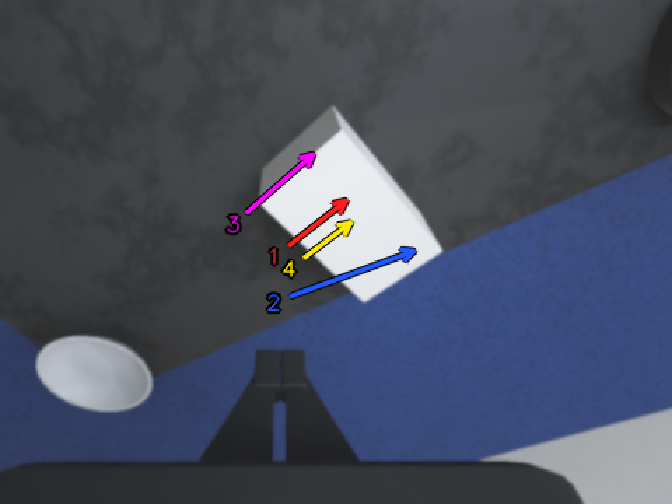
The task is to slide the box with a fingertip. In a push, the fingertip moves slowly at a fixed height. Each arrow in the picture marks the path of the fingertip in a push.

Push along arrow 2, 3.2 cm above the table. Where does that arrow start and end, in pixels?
From [291, 295] to [413, 251]

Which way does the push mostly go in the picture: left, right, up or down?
right

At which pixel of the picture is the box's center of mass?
[348, 208]

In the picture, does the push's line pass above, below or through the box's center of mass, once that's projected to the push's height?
Below it

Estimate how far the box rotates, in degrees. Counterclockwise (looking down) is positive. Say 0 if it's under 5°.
39
